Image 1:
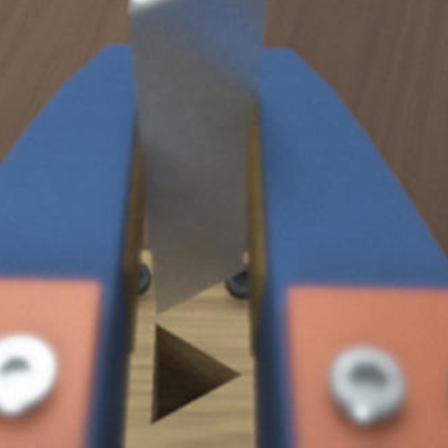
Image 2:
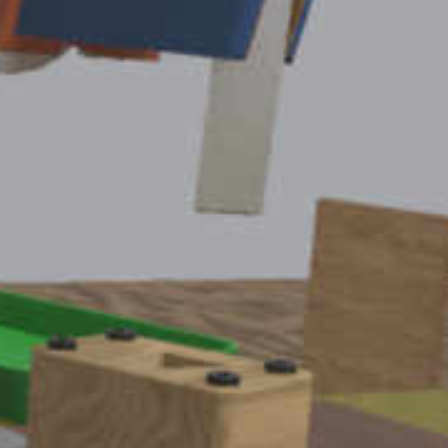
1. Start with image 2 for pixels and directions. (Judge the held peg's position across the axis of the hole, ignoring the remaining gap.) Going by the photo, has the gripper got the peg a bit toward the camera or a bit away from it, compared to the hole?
A bit toward the camera, 3 mm.
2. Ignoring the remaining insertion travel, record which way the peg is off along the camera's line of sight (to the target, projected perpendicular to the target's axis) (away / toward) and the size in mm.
Toward, 3 mm
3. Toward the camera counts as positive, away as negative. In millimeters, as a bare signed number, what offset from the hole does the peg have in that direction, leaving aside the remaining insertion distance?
3
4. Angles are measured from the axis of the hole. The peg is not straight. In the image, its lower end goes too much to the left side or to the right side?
left
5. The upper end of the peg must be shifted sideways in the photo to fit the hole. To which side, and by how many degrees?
Left, 3°
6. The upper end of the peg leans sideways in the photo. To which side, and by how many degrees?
Right, 3°
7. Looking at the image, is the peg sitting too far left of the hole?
No
